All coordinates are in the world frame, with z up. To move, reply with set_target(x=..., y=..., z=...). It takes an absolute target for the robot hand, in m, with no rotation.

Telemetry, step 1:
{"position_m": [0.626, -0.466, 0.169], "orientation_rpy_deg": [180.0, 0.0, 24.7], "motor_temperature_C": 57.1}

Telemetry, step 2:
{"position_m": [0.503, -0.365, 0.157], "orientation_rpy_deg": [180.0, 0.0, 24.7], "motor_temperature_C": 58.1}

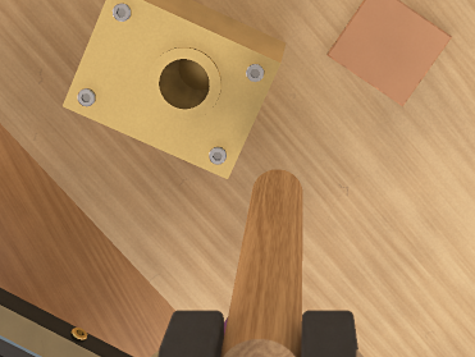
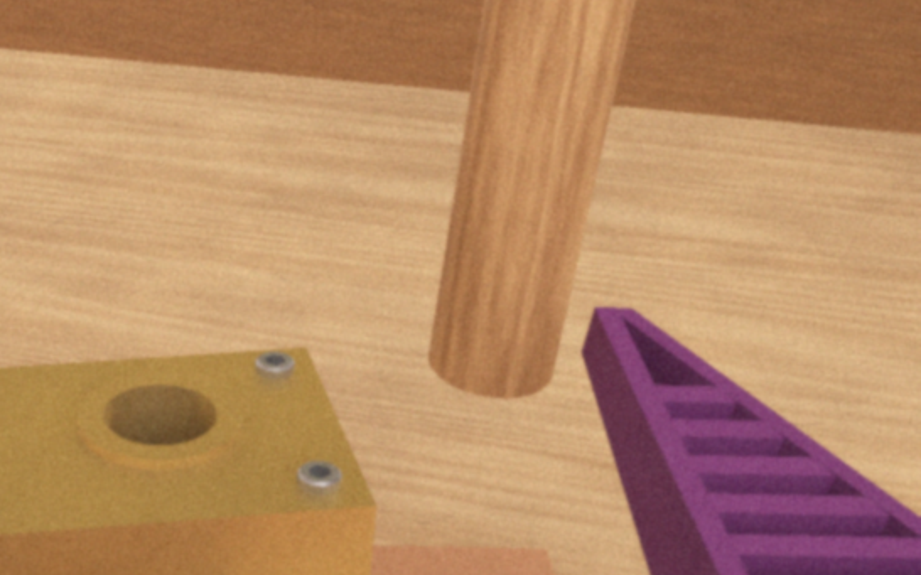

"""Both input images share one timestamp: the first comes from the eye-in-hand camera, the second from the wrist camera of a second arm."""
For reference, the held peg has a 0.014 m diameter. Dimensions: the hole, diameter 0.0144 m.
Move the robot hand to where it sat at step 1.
set_target(x=0.626, y=-0.466, z=0.169)
